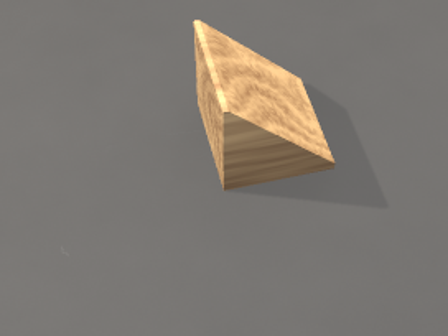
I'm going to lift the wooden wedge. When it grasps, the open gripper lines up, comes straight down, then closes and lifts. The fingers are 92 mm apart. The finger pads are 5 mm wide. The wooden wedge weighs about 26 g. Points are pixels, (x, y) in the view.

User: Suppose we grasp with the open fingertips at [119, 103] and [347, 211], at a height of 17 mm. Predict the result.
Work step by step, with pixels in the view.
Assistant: Way in: clear.
The fingers overlap it by 27 mm from their tips.
They meet a corner or a slope.
That's too steep for friction to hold.
Answer: It slips out as the fingers close.
